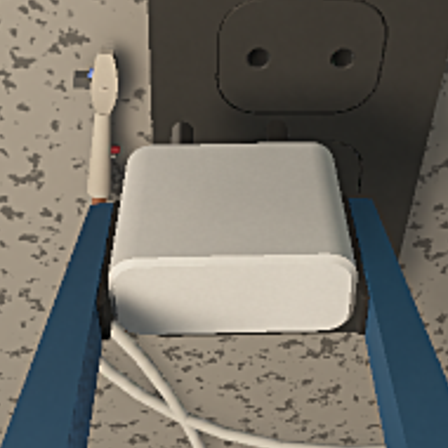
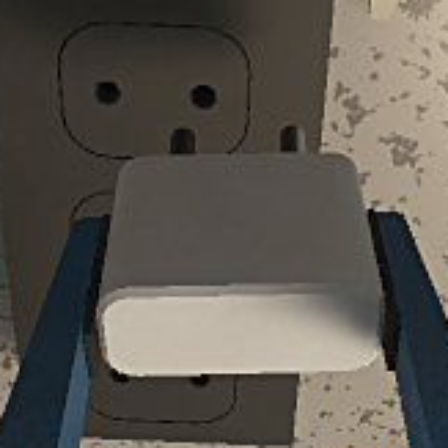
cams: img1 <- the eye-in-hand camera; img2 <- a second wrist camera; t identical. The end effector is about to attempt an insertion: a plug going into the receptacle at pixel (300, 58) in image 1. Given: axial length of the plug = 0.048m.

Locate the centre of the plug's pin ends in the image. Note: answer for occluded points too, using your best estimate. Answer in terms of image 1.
[229, 128]
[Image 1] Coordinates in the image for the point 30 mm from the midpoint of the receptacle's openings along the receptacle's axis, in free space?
[320, 140]
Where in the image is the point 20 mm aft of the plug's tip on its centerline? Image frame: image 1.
[230, 188]
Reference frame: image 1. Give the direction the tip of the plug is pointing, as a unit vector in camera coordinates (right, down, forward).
[-0.02, -0.57, 0.82]
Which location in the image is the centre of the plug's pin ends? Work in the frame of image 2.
[237, 135]
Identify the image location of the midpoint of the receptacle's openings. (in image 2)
[154, 95]
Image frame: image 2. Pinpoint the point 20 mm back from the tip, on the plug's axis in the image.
[239, 205]
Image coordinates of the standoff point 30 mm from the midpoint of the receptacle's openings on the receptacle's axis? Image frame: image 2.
[135, 175]
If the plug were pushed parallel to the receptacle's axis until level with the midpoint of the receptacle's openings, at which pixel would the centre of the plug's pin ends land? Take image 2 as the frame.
[241, 82]
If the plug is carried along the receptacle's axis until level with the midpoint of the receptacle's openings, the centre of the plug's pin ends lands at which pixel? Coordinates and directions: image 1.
[224, 72]
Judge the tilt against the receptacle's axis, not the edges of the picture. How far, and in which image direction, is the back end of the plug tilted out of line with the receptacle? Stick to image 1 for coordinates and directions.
1.8° to the left
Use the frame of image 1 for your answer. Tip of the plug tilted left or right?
Right
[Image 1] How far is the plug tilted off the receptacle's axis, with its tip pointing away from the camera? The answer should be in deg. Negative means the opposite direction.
4.1
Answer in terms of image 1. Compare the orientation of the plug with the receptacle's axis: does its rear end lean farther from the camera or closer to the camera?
Closer
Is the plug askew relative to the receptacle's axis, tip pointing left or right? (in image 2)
Left
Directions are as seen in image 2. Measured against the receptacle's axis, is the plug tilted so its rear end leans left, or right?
Right
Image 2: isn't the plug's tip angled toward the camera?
yes
